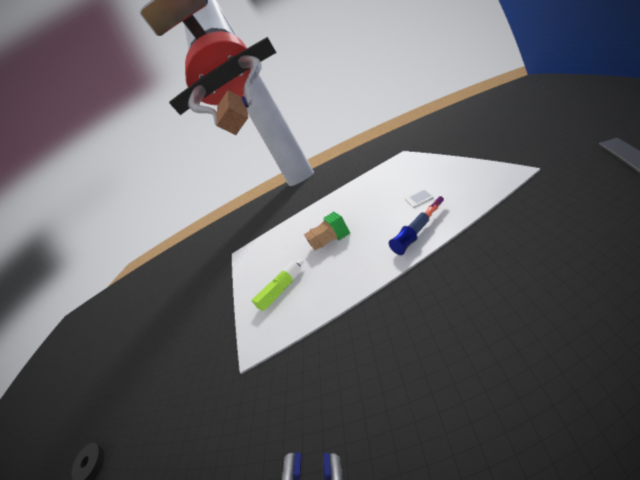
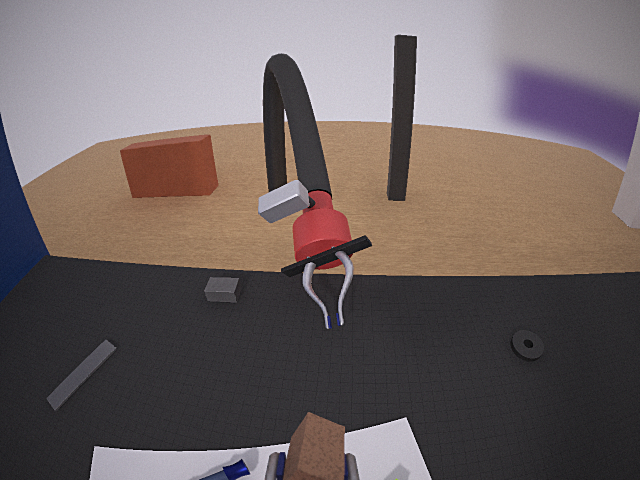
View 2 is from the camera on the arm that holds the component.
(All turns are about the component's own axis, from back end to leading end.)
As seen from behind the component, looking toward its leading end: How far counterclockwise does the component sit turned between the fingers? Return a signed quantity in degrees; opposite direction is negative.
-26
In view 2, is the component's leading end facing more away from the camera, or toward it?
away
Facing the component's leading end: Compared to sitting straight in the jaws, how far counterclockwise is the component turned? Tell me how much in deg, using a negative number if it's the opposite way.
26
